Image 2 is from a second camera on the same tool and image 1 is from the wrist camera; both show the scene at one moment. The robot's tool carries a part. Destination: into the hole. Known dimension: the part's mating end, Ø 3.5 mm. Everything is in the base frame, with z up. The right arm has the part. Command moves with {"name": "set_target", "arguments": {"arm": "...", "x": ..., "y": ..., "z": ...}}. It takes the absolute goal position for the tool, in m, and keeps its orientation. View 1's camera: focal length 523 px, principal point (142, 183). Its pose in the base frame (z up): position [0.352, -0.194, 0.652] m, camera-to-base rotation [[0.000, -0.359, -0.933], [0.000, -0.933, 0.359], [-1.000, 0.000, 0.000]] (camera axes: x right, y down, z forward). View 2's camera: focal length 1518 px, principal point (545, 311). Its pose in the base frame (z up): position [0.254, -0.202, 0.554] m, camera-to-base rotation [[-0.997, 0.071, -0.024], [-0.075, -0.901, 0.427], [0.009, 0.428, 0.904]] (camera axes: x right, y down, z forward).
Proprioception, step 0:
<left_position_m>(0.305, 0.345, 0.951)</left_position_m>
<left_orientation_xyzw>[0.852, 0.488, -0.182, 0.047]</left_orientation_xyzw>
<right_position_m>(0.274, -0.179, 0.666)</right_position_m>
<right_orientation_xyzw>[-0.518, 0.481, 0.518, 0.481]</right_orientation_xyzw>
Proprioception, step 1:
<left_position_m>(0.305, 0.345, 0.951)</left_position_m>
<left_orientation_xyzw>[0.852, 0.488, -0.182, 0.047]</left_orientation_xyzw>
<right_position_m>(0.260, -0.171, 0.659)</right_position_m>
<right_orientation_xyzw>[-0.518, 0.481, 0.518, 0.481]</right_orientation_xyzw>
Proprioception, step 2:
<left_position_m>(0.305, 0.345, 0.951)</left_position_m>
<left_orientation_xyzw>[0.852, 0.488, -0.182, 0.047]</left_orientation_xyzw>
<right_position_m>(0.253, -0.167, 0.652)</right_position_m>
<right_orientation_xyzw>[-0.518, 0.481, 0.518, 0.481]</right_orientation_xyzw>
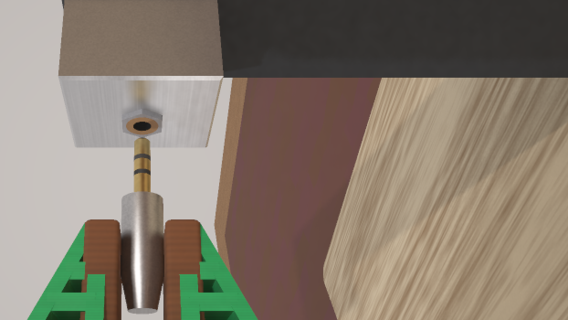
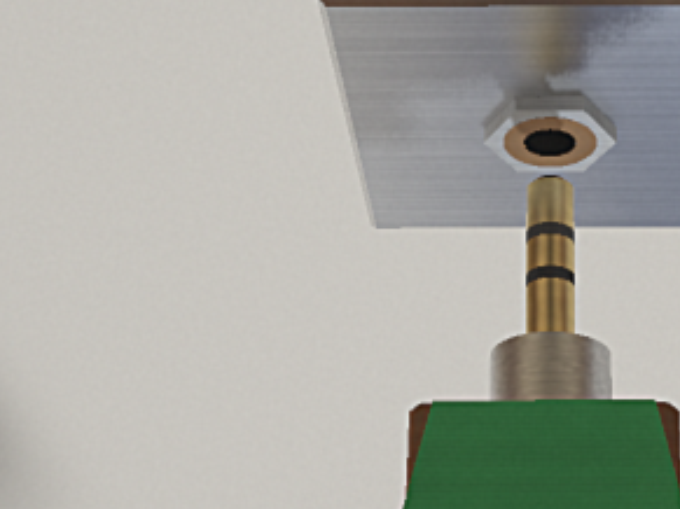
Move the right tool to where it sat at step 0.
{"name": "set_target", "arguments": {"arm": "right", "x": 0.274, "y": -0.179, "z": 0.666}}

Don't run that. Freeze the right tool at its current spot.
{"name": "set_target", "arguments": {"arm": "right", "x": 0.253, "y": -0.167, "z": 0.652}}
